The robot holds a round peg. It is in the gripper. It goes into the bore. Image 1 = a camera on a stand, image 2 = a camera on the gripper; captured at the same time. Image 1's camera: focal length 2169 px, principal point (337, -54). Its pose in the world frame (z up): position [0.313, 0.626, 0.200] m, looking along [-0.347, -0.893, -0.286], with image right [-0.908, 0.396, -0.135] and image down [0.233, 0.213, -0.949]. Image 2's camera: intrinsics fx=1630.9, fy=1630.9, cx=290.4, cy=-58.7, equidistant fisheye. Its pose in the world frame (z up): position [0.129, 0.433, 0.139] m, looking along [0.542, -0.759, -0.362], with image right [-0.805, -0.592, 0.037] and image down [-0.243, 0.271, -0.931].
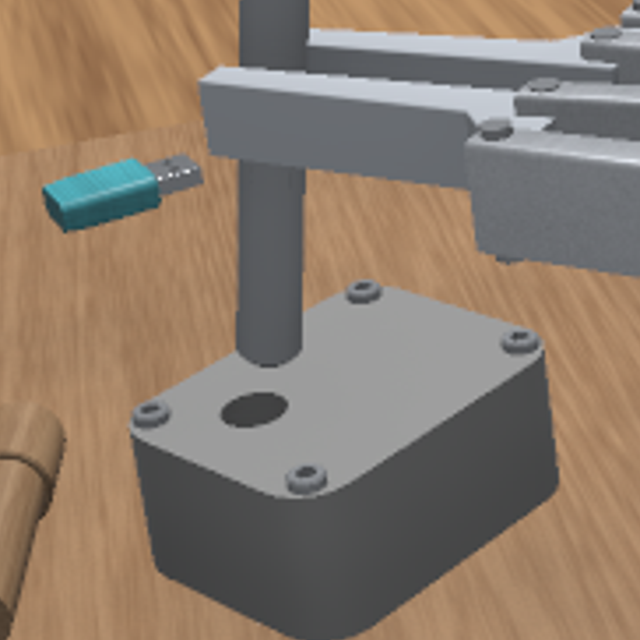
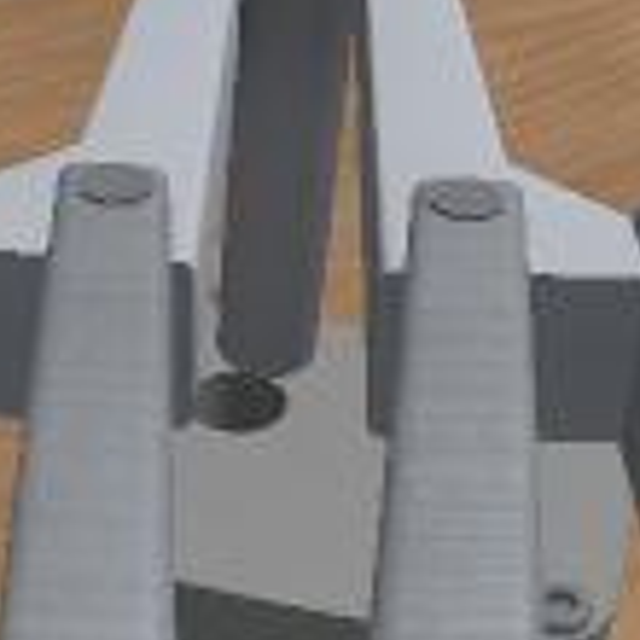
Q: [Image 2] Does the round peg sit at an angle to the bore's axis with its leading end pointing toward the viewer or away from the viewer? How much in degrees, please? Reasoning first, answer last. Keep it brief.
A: If it were straight, the round peg would be seen about 54° from end-on
It's seen about 45° from end-on
Its tail end leans 54 - 45 = 9° toward the viewer, so its leading end points away from the viewer
Answer: Away, 9°
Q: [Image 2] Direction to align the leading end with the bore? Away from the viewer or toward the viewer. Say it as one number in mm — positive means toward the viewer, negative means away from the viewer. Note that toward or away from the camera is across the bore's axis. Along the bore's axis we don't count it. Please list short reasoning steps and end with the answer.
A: Image 2: leading end at (265, 351), bore at (236, 401)
Image 1: leading end at (268, 355), bore at (254, 409)
Let g be the gap along the axis, d the offset away from image 2's camera, and s the offset to the right in image 2
s ≈ 3.0 mm
In image 2 it looks 5.5 mm out along the axis: 0.79 g + 0.61 d - 0.01 s = 5.5
In image 1 it looks 3.9 mm across the axis (right is positive): -0.8 d + 0.6 s = 3.9
Solving: g = 9.0 mm, d = -2.6 mm
Answer: -2.6
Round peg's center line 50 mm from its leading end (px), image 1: (273, 75)
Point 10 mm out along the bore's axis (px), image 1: (245, 355)
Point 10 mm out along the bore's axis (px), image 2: (238, 329)
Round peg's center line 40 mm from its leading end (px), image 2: (293, 50)
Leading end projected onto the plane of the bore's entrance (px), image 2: (263, 415)
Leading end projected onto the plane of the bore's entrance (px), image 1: (276, 403)
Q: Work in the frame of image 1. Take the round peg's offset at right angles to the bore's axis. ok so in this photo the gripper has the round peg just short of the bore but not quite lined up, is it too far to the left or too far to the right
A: too far to the right
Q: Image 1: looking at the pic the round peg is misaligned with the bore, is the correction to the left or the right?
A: to the left
